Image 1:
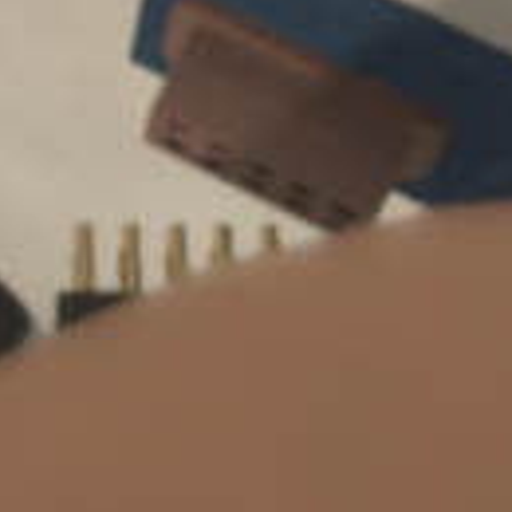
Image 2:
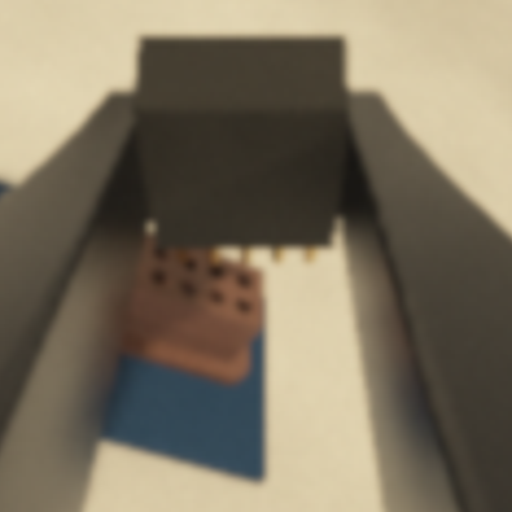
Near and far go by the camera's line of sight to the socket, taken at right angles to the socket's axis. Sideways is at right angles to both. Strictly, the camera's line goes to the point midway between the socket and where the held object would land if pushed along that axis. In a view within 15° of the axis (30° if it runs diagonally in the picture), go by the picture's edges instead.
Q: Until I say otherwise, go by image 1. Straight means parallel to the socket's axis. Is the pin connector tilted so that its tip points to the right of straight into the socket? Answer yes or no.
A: no

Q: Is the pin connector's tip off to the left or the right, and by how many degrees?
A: The left, 25.9°

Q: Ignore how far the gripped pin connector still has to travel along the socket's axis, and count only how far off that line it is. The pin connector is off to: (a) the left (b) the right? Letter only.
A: a

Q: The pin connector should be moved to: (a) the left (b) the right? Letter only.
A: b

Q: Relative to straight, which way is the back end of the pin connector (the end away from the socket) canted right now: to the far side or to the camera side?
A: Camera side

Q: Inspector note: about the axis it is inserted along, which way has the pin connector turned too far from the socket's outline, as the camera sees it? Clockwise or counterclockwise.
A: counterclockwise
